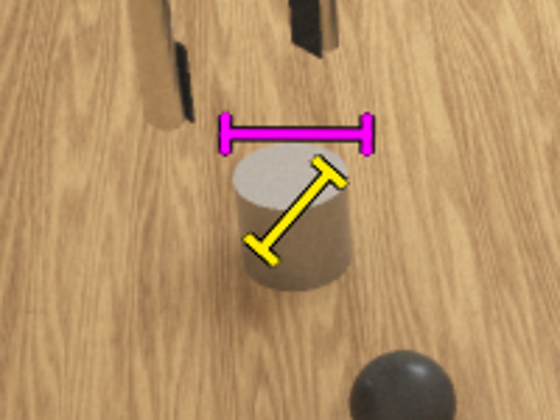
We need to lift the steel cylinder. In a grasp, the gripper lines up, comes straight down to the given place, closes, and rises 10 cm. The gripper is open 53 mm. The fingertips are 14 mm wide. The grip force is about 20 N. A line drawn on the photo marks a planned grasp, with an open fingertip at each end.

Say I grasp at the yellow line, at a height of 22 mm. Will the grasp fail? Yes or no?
No
